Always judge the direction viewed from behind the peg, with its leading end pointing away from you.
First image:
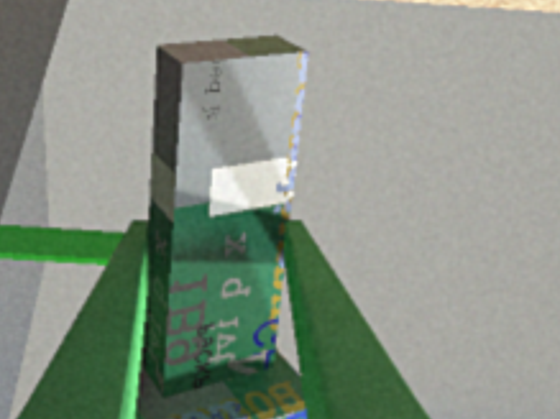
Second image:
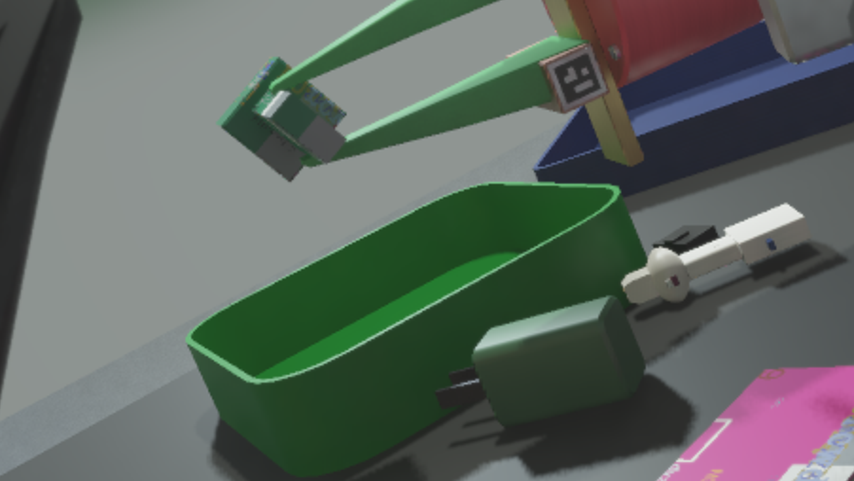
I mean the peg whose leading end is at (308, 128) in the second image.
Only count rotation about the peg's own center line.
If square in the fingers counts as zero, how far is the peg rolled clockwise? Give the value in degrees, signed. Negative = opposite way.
27
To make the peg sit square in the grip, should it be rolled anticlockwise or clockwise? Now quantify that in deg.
anticlockwise, 27 deg
